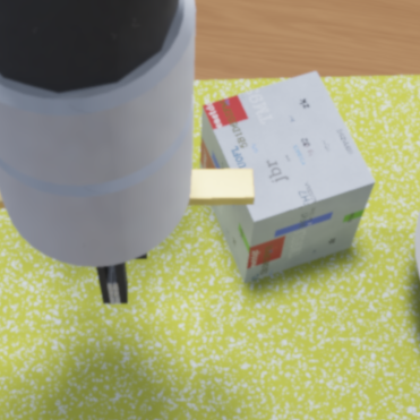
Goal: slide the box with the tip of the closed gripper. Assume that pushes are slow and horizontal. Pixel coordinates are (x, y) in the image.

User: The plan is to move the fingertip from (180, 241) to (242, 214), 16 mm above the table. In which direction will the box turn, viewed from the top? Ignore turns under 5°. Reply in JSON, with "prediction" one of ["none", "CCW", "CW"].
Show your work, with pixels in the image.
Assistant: In the image, it goes mostly right.
The center of mass is at (279, 179). Projected to the push's height, it's at (275, 198).
The push's line passes through the center of mass.
Pushing right, through the center of mass, slides it with almost no turn.
Answer: {"prediction": "none"}
